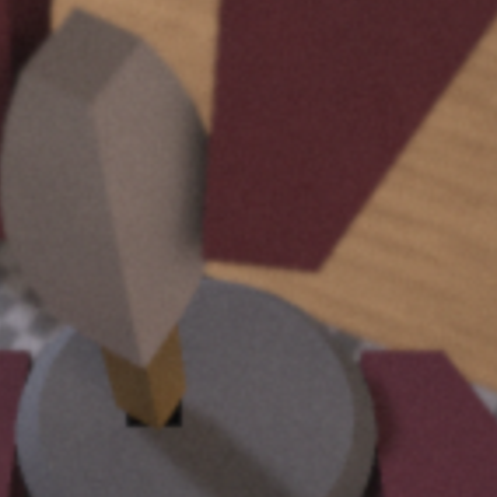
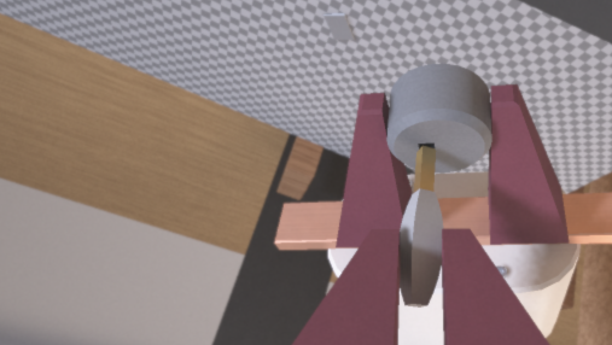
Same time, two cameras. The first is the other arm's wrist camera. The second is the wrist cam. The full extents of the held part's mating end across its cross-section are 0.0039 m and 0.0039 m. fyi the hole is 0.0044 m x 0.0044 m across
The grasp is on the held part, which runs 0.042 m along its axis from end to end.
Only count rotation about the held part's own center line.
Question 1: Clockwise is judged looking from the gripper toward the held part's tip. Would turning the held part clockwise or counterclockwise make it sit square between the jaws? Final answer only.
counterclockwise
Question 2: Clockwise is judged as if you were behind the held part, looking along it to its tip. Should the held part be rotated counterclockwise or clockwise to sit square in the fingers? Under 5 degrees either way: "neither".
counterclockwise
